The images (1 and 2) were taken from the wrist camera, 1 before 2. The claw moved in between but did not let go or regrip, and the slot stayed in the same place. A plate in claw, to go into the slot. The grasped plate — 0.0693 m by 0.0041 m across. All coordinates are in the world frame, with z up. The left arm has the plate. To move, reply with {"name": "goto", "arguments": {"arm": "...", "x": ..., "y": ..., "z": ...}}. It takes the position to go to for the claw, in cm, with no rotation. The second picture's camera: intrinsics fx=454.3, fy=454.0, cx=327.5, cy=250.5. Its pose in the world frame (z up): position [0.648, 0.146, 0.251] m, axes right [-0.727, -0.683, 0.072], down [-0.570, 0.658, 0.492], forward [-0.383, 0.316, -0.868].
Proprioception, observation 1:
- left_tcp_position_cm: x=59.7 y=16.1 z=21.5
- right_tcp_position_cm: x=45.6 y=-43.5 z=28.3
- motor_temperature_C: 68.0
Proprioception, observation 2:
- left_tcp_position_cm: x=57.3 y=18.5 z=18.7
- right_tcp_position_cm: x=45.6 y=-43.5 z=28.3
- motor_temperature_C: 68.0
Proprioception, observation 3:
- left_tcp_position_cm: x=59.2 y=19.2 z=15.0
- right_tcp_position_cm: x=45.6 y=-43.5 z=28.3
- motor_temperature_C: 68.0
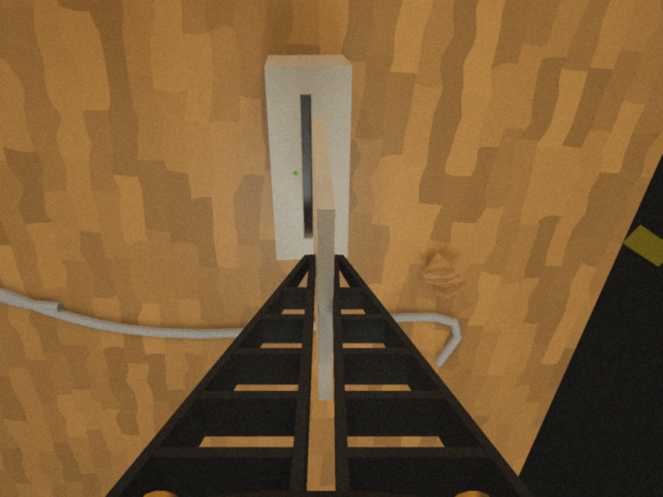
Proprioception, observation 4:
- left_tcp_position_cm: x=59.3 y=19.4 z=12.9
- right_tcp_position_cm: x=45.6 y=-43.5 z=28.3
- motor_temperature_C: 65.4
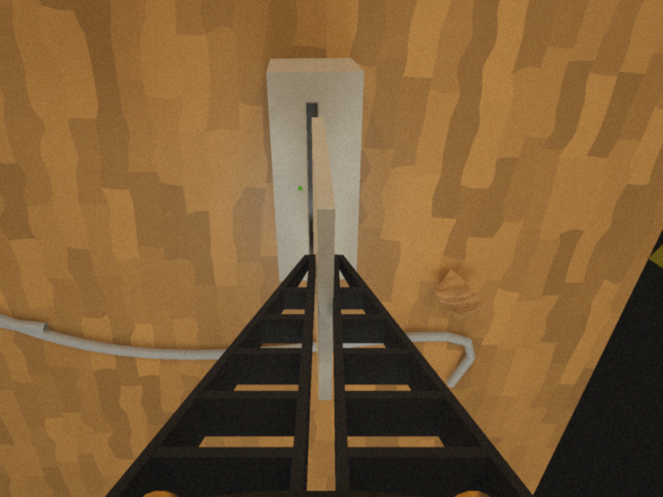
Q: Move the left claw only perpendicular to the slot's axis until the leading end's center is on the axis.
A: {"name": "goto", "arguments": {"arm": "left", "x": 59.3, "y": 19.6, "z": 12.9}}
